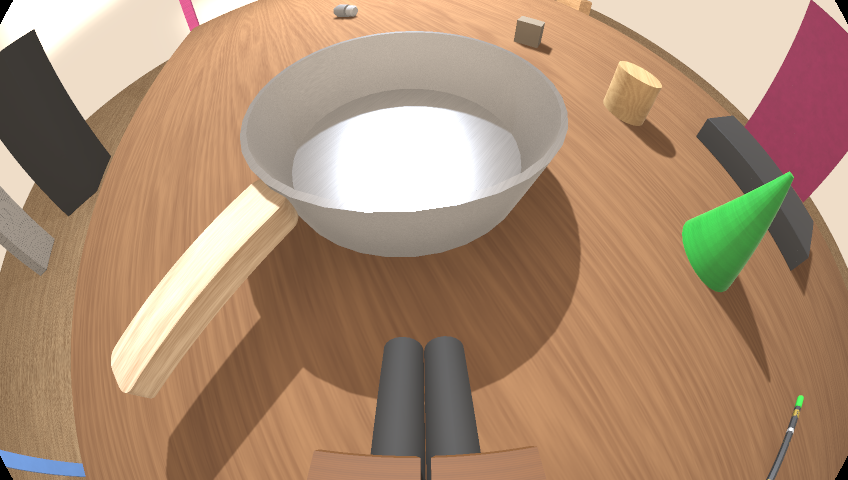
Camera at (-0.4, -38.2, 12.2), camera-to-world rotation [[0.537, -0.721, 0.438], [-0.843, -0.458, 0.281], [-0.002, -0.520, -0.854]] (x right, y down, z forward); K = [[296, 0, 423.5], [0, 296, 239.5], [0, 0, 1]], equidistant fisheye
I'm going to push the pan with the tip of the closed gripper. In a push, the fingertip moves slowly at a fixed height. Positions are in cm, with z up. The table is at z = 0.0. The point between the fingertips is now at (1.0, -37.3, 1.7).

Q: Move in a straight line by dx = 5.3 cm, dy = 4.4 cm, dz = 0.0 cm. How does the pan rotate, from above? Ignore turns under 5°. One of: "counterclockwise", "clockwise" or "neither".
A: neither

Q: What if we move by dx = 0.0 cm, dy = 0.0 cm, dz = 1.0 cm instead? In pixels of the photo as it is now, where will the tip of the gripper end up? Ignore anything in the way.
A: (423, 350)

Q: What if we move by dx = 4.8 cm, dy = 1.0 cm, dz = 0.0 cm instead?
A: (464, 242)
